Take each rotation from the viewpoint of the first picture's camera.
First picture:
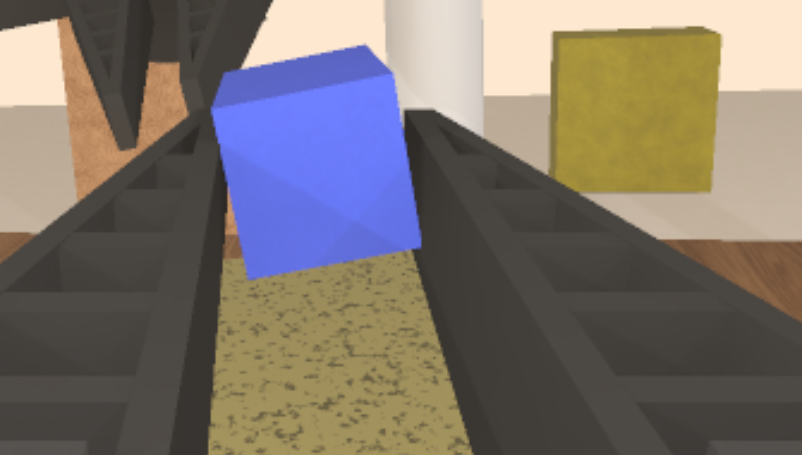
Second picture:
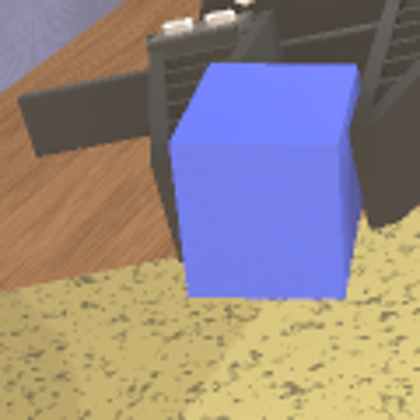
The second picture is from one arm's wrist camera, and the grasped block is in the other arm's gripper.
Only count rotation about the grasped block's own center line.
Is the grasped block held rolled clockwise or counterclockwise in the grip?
counterclockwise
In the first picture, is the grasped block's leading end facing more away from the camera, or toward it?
away
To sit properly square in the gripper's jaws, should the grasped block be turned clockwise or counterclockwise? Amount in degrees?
clockwise, 11 degrees
